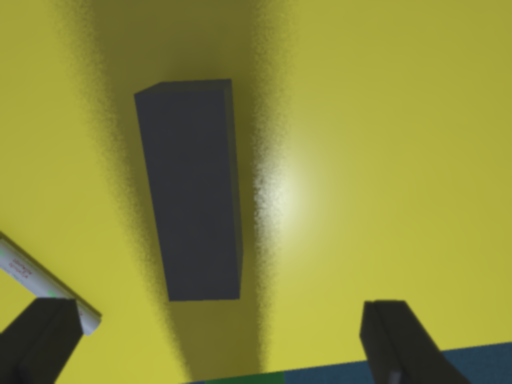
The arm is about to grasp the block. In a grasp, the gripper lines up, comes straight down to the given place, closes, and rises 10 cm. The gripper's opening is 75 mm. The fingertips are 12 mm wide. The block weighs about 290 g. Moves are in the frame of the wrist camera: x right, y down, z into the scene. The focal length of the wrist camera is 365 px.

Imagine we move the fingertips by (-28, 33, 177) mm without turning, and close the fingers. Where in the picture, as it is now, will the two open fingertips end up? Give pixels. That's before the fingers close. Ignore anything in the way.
(156, 279) and (255, 279)

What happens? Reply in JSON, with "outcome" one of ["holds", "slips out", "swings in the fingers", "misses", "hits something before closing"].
{"outcome": "misses"}

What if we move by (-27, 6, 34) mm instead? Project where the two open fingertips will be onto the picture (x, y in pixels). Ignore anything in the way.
(52, 299) and (259, 300)

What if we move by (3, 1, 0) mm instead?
(92, 320) and (372, 322)
